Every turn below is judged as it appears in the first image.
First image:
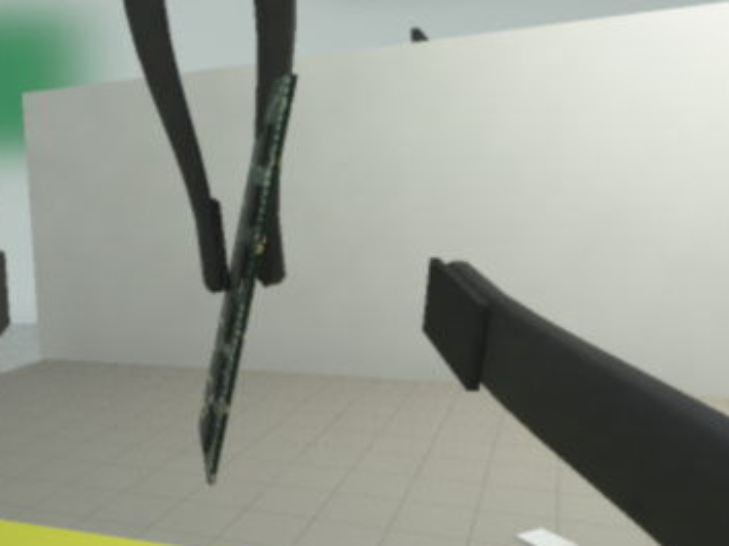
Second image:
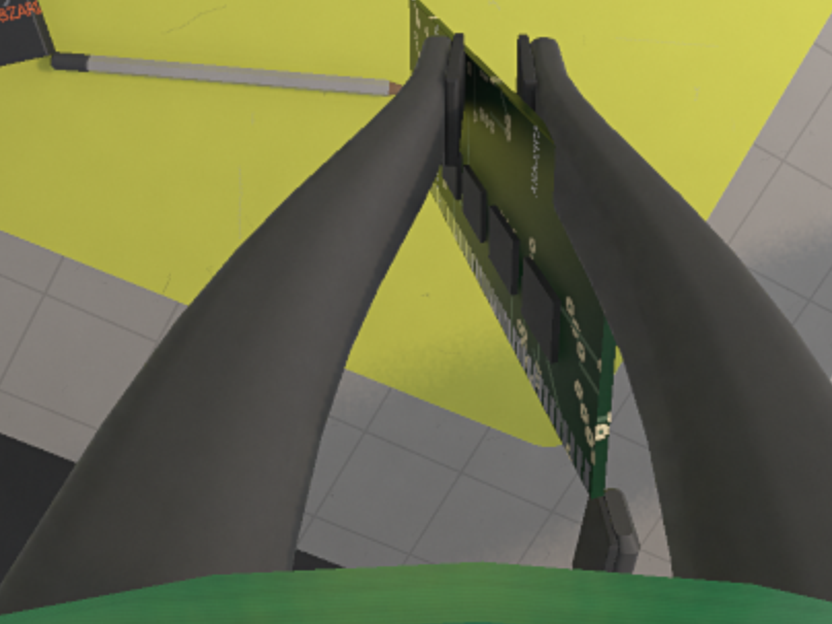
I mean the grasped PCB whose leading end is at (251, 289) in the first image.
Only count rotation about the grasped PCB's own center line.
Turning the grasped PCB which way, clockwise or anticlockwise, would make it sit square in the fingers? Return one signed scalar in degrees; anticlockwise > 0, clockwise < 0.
+18

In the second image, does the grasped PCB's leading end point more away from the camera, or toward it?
away

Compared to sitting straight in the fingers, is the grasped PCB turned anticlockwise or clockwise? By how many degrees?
clockwise, 18°
